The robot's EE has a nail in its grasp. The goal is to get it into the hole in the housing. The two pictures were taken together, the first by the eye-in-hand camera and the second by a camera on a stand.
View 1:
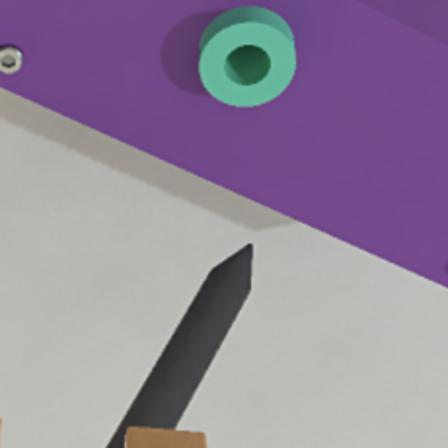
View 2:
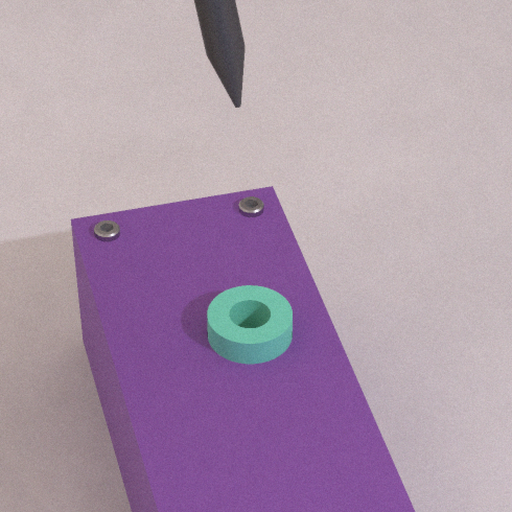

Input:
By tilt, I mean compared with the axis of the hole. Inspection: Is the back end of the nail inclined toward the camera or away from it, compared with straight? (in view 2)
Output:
The back end is inclined 17° away from the camera.

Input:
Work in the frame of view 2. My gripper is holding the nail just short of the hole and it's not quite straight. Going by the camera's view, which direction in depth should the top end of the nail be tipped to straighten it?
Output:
Toward the camera

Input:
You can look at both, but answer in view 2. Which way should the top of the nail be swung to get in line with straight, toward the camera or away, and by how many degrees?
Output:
Toward the camera, 17°

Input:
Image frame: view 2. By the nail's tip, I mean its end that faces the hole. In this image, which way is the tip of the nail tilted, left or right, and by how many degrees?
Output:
Right, 12 degrees

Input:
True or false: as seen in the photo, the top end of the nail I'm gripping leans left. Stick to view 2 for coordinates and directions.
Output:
True

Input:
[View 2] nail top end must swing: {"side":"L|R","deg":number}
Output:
{"side":"R","deg":12}

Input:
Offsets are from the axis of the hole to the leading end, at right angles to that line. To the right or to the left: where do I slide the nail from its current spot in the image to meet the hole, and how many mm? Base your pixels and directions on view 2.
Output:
To the right, 1.7 mm
